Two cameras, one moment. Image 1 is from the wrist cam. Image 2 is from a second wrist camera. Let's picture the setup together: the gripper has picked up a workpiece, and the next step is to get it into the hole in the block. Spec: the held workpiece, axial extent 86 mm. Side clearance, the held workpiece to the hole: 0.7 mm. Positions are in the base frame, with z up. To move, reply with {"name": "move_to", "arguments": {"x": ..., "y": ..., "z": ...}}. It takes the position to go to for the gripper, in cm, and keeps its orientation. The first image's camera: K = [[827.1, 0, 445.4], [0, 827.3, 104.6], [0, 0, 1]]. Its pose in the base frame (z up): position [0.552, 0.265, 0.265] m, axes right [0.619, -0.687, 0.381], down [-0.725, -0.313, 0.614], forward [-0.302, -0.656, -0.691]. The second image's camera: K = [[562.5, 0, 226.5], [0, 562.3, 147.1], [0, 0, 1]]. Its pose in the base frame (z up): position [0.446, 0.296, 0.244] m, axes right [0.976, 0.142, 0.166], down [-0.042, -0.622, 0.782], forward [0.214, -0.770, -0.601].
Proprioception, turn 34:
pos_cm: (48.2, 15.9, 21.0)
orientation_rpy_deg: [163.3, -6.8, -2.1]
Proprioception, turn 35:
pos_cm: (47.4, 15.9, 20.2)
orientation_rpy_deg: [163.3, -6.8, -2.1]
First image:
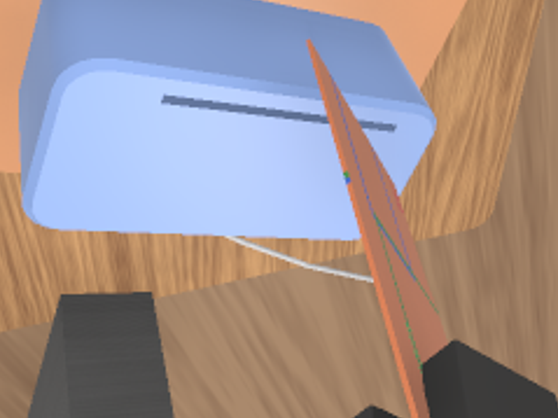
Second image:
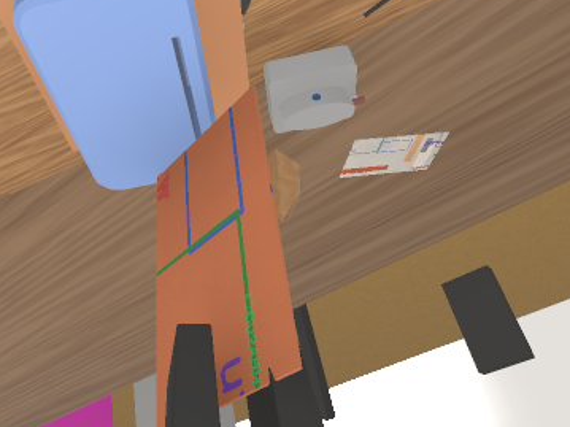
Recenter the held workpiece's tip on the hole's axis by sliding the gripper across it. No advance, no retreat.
{"name": "move_to", "arguments": {"x": 46.9, "y": 17.4, "z": 20.2}}

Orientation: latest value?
[163.3, -6.8, -2.1]

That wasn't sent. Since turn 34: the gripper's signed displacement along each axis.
(-0.8, 0.0, -0.8)
